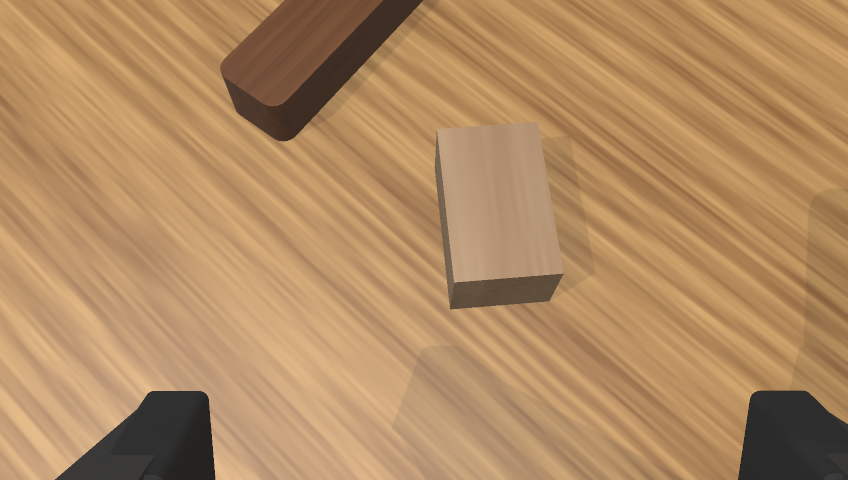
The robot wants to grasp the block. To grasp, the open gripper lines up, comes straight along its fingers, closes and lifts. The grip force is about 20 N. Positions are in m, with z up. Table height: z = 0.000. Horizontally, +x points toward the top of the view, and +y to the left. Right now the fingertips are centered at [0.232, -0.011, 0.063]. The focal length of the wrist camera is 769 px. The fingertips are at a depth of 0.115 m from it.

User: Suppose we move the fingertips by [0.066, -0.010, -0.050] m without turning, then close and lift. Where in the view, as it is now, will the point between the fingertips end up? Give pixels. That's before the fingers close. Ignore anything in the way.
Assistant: [495, 197]

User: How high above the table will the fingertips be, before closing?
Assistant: 0.013 m

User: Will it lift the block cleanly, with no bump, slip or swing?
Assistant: Yes.

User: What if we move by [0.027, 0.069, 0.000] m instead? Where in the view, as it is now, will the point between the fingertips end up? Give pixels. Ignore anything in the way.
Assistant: [47, 276]
